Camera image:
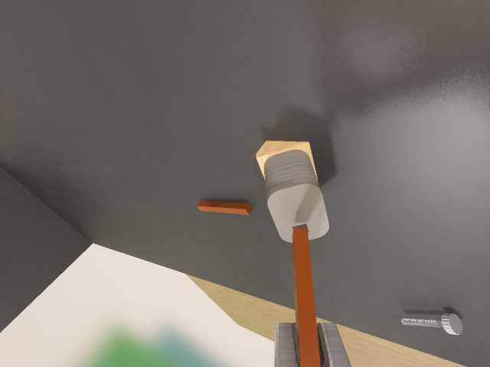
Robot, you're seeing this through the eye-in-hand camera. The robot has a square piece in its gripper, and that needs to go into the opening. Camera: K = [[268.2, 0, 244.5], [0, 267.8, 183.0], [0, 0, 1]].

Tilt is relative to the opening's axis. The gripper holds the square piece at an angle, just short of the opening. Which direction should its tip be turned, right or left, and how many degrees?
Left, 6.4 degrees

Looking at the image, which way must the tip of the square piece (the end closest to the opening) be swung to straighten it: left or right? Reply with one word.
left

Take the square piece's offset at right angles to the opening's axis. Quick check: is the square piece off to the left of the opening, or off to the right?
It's off to the left.

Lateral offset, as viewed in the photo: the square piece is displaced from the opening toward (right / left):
Left

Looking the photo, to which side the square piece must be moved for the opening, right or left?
Right

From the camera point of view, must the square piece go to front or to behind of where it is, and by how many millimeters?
To behind, 5.8 mm
